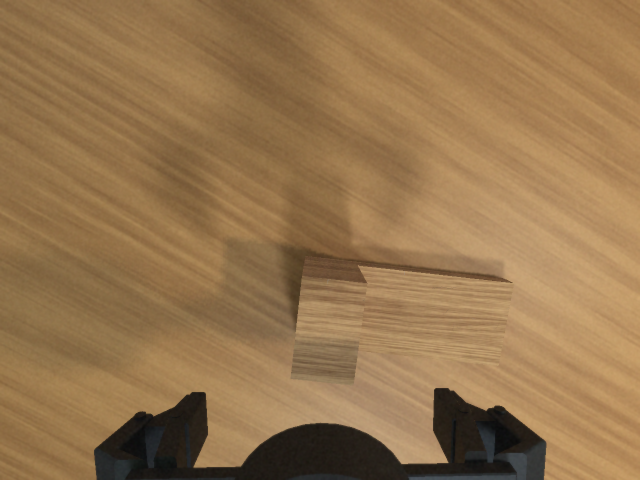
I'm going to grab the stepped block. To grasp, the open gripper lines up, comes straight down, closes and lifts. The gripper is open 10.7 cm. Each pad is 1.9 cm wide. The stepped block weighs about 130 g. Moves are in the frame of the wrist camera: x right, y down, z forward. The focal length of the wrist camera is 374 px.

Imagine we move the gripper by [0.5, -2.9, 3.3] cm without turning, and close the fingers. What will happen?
It's held firmly, and lifts cleanly.

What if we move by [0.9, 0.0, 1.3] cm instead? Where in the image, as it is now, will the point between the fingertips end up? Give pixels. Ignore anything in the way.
[338, 399]

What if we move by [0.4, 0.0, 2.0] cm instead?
[327, 394]

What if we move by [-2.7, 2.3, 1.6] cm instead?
[269, 441]

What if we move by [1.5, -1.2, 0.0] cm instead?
[351, 385]
